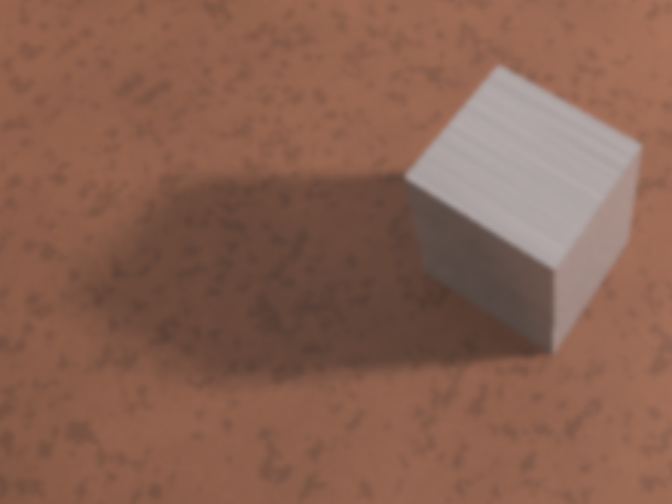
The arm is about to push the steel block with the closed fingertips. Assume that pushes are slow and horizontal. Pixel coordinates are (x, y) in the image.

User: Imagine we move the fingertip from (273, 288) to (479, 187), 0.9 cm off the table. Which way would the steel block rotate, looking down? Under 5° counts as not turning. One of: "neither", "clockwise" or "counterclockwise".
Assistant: clockwise
